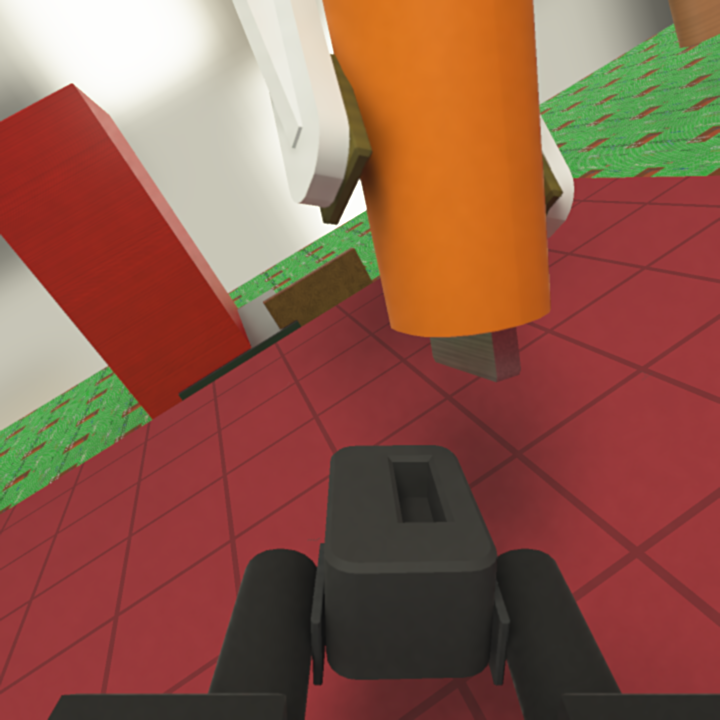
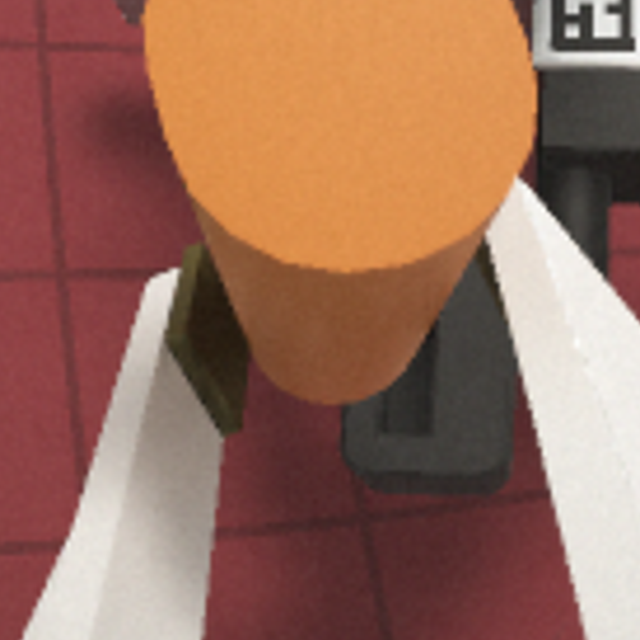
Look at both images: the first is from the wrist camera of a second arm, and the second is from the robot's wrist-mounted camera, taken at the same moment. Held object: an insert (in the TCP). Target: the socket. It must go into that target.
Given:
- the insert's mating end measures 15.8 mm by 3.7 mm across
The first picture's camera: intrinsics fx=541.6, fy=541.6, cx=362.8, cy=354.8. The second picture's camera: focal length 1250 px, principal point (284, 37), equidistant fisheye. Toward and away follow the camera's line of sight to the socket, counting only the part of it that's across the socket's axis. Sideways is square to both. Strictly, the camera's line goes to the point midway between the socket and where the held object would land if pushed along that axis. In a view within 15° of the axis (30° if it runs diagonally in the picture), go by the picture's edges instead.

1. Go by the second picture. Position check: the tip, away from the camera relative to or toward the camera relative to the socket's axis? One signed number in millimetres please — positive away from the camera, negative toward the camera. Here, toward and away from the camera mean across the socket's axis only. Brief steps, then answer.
The second picture: tip at (327, 316), socket at (407, 362)
The first picture: tip at (473, 367), socket at (417, 484)
Let g be the gap along the axis, d the offset away from the second picture's camera, and s the offset to the right in the second picture
s ≈ -5.9 mm
In the second picture it looks 8.4 mm out along the axis: 0.26 g + 0.96 d + 0.07 s = 8.4
In the first picture it looks 16.1 mm out along the axis: 0.88 g - 0.38 d - 0.3 s = 16.1
Solving: g = 18.1 mm, d = 4.3 mm
Answer: 4.3
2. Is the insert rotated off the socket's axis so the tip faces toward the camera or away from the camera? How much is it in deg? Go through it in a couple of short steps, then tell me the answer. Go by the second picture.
Tip at (327, 316)
50 mm back along its center line: (334, 160)
If it were straight, that would be at (219, 137)
The difference has a component of 69.0 px toward the camera
At about 11.89 px/mm, that's 69.0 / 11.89 = 5.8 mm
Its rear end leans asin(5.8 / 50) = 7° that way, so its tip points away from the camera
Answer: 7° away
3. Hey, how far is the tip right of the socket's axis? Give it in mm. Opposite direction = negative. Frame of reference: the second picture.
-5.9
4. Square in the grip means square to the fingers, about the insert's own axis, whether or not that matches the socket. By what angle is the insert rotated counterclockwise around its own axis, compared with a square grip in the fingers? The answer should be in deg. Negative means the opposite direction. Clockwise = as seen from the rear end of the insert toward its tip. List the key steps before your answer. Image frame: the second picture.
Across its tip, its midline runs from (312, 320) to (342, 311)
Square in the fingers, that would run from (312, 320) to (341, 311)
So it's rolled about 2° clockwise
Answer: -2
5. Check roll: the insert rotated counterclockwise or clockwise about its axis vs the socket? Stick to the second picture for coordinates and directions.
Counterclockwise
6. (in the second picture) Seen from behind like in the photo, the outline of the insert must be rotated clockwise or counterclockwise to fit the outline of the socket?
clockwise
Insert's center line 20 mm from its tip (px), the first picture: (453, 220)
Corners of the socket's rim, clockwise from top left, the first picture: (392, 457), (428, 457), (447, 518), (403, 519)
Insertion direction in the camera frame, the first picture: [0.00, 0.96, 0.27]
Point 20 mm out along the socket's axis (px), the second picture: (388, 319)
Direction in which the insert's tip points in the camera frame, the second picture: [0.02, 0.44, 0.90]
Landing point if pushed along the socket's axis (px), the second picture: (350, 354)
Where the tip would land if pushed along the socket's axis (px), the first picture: (467, 486)
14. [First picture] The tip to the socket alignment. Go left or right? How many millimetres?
7.3 mm left
